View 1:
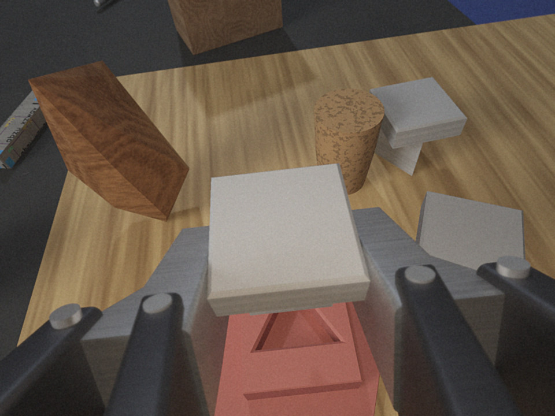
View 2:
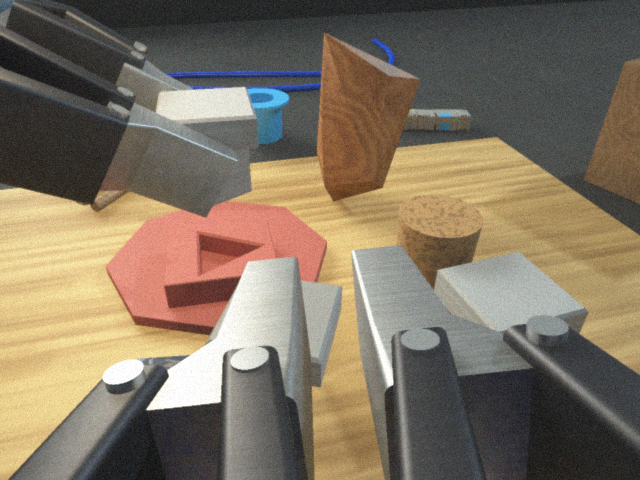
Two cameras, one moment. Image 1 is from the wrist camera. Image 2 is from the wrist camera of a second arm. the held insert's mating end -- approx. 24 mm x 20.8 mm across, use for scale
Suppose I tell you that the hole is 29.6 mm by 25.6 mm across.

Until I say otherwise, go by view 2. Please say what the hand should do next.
It's lined up and straight, so guide it straight in.
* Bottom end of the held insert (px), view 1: [288, 288]
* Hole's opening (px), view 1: [294, 320]
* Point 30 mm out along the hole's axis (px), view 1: [291, 283]
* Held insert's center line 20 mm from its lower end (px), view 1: [284, 256]
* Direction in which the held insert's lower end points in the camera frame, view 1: [0.07, 0.60, 0.80]
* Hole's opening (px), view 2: [220, 249]
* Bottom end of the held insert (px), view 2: [215, 194]
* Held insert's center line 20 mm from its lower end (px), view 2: [209, 146]
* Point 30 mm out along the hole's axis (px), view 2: [212, 184]
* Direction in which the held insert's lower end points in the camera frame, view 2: [-0.01, 0.83, 0.56]
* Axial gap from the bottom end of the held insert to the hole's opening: 25 mm
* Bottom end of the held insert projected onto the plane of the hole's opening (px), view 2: [222, 248]
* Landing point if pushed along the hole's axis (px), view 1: [292, 318]
